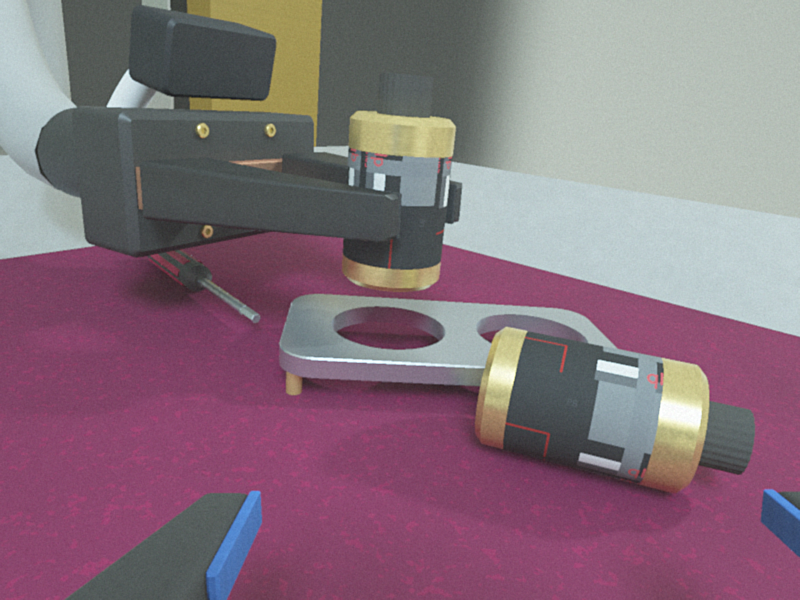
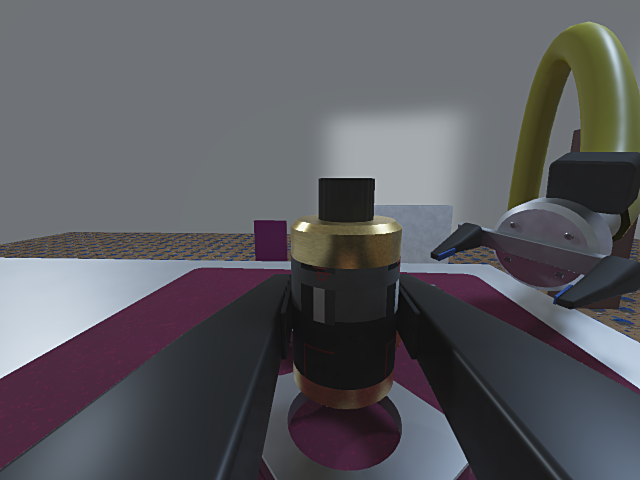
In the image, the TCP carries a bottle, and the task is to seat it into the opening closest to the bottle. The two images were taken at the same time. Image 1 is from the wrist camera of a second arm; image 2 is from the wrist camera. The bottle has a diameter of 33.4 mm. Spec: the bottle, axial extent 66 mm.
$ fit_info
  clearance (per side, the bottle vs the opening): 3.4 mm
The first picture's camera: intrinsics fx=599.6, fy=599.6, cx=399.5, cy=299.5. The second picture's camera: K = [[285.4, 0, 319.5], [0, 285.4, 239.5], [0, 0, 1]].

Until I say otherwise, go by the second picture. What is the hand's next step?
It's lined up and straight, so push it straight in.
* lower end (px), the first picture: [390, 278]
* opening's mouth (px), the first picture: [388, 326]
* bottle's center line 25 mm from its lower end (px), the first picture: [396, 206]
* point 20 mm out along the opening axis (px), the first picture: [393, 271]
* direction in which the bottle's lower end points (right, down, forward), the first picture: [-0.09, 0.94, 0.33]
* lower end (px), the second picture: [342, 376]
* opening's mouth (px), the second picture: [343, 415]
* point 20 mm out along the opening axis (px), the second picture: [344, 365]
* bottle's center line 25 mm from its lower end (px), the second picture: [343, 307]
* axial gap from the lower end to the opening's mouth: 17 mm
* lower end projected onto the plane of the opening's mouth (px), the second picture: [341, 419]
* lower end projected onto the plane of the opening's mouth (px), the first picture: [386, 324]
